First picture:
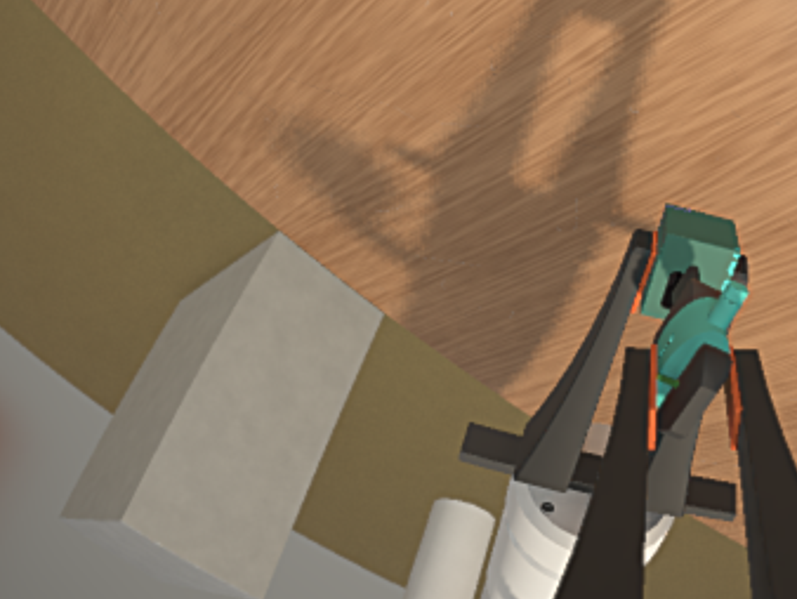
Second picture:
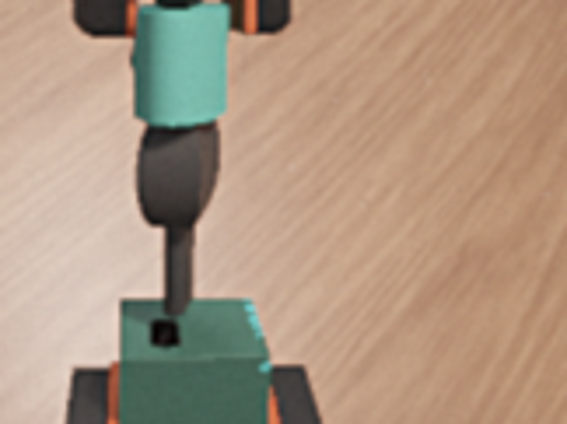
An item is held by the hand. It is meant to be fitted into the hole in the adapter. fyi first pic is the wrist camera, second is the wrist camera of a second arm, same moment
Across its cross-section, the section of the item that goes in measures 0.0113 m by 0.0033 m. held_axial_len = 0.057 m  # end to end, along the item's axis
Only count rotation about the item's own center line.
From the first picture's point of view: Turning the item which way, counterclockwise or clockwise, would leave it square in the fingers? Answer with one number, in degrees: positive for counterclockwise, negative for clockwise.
27
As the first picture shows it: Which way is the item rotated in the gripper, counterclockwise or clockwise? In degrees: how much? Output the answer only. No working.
27 degrees clockwise
